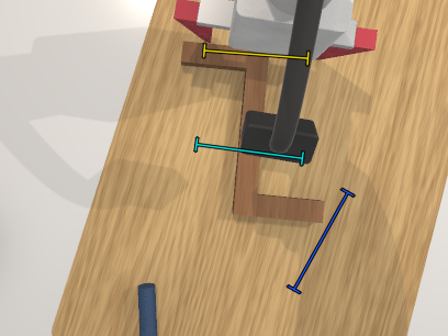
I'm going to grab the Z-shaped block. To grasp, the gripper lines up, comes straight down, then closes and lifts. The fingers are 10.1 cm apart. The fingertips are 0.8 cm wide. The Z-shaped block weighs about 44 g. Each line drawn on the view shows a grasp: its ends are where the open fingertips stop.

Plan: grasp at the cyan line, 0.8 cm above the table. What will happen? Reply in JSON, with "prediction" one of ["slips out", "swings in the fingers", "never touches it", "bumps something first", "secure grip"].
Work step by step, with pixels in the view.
Open fingertips: [196, 144] and [302, 158]
Way in: clear.
The fingers overlap it by 0.5 cm from their tips.
Width at the pads: 1.9 cm
Once gripped, the pads press on it head-on.
Weight: about 44 g
Center of mass: [250, 131], 1.9 cm horizontally from the middle of where it's gripped
The pads can hold that.
Answer: {"prediction": "secure grip"}
